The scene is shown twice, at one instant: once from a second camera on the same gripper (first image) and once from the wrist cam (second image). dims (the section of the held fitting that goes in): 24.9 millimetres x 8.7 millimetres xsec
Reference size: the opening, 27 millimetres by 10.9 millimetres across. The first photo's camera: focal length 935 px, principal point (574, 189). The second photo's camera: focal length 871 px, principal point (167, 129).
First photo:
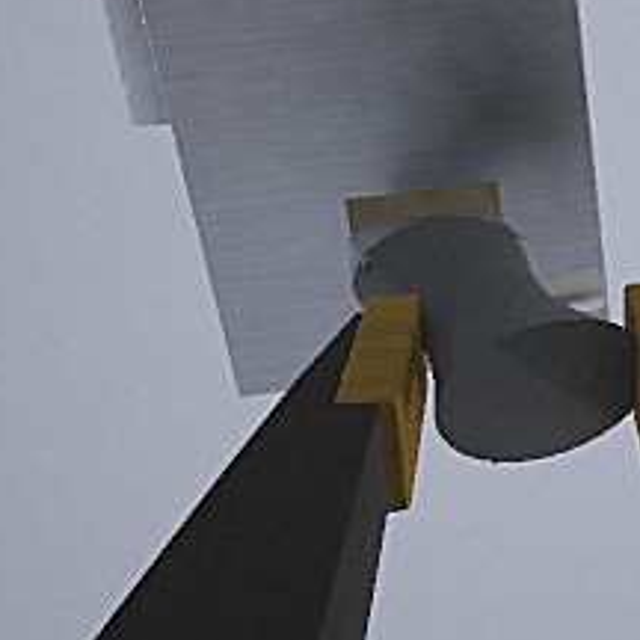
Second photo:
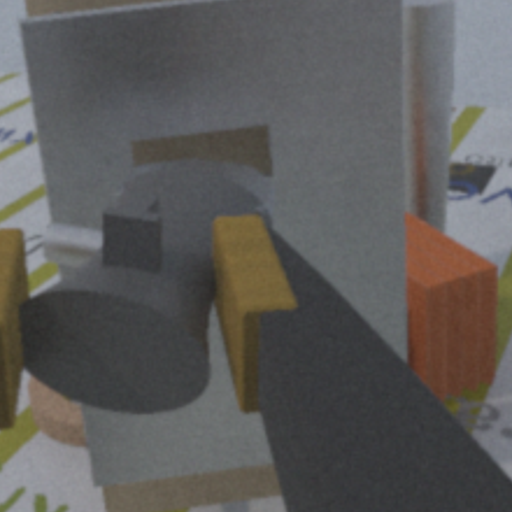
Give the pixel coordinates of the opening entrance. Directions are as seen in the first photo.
(425, 218)
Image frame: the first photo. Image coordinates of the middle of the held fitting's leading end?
(405, 229)
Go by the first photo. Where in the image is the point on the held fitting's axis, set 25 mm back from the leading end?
(451, 280)
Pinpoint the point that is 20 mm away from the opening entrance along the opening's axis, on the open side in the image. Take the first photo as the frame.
(415, 263)
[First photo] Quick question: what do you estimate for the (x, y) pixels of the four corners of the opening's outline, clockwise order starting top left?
(344, 199), (496, 181), (504, 237), (355, 256)
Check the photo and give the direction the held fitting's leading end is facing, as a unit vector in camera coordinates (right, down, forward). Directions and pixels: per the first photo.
[-0.43, -0.27, 0.86]
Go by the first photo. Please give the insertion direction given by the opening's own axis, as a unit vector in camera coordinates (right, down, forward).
[-0.07, -0.32, 0.94]
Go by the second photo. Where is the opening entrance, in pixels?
(202, 159)
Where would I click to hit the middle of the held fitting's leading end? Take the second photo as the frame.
(221, 170)
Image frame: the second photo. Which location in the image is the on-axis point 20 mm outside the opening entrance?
(215, 199)
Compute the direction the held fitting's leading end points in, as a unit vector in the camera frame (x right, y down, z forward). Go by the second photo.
[0.29, -0.33, 0.90]
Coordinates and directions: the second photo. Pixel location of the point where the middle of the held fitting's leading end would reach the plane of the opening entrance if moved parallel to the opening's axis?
(217, 160)
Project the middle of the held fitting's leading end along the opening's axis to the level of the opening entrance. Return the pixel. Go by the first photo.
(409, 217)
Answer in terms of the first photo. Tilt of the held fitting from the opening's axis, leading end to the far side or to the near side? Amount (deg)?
Far side, 8°
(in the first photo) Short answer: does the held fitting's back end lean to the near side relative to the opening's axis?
Yes
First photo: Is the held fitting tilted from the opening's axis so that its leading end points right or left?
Left
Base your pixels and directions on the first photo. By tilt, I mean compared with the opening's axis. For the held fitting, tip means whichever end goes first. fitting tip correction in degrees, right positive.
20
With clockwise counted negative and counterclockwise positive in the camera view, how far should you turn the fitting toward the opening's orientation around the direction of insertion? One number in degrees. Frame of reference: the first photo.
+7°
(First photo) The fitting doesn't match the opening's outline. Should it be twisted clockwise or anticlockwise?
anticlockwise
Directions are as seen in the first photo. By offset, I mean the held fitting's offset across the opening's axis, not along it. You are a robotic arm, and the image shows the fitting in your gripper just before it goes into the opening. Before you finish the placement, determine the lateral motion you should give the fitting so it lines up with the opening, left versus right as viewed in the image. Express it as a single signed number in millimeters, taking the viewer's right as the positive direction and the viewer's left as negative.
+2.9 mm
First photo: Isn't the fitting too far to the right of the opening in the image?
No
